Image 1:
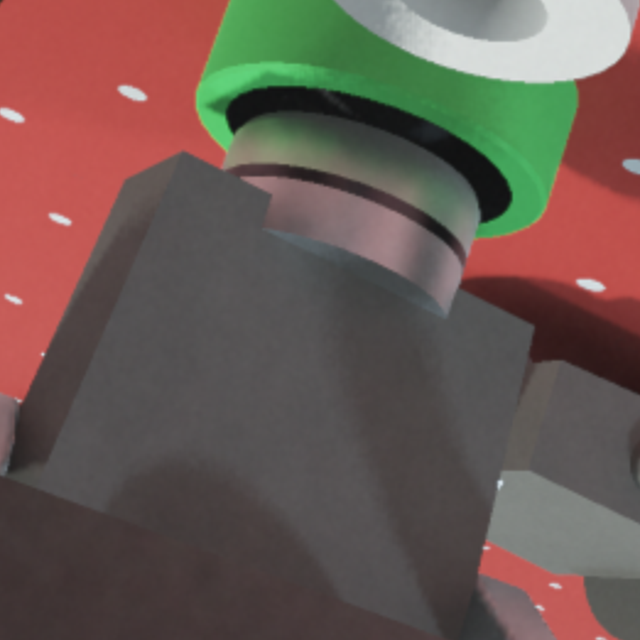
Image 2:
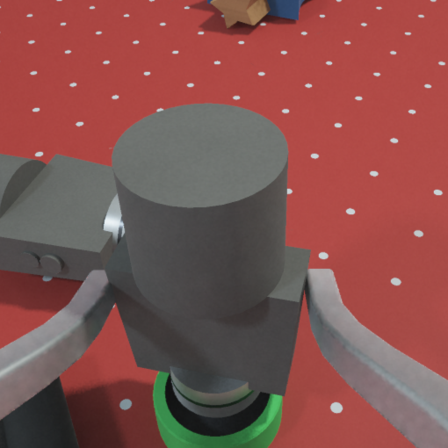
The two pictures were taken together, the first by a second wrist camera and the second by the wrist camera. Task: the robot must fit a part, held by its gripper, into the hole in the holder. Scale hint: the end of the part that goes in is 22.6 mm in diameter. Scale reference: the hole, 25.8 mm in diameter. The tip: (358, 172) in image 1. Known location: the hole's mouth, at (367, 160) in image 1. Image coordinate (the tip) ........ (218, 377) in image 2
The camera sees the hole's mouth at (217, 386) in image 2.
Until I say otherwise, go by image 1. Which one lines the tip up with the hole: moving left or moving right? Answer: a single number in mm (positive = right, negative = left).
0.4
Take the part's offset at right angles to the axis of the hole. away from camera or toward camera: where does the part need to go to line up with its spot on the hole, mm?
toward camera, 2.2 mm
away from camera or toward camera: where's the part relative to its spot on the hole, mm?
away from camera, 2.2 mm
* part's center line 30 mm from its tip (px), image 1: (249, 493)
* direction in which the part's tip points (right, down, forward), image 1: [0.32, -0.92, 0.24]
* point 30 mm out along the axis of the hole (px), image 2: (211, 306)
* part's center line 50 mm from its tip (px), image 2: (206, 229)
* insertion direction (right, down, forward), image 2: [0.01, 0.78, 0.63]
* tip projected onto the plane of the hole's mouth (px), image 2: (218, 378)
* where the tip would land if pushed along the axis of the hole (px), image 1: (359, 167)
